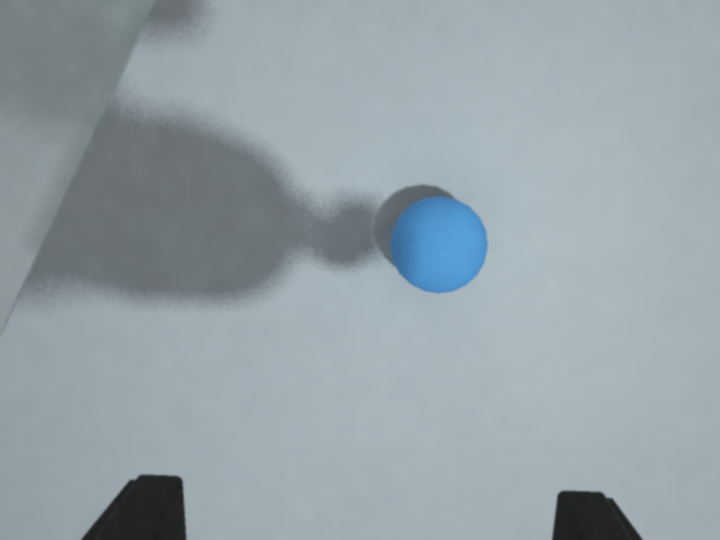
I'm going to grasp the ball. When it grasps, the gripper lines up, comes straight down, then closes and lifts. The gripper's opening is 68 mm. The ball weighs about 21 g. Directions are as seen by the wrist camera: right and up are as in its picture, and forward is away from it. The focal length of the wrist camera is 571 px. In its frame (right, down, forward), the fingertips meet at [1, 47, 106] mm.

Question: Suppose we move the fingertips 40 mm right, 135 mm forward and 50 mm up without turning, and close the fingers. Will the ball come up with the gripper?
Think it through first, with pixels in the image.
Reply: Open fingertips: [376, 262] and [538, 266]
Their height above the table: 24 mm
Way in: clear.
The fingers overlap it by 17 mm from their tips.
Width at the pads: 39 mm
Once gripped, the pads press on it about 10° from head-on.
Weight: about 21 g
Center of mass: [438, 244], 7 mm horizontally from the middle of where it's gripped
The pads can hold that.
Answer: Yes.

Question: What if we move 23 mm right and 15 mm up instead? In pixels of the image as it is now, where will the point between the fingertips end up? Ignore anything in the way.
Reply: [492, 446]
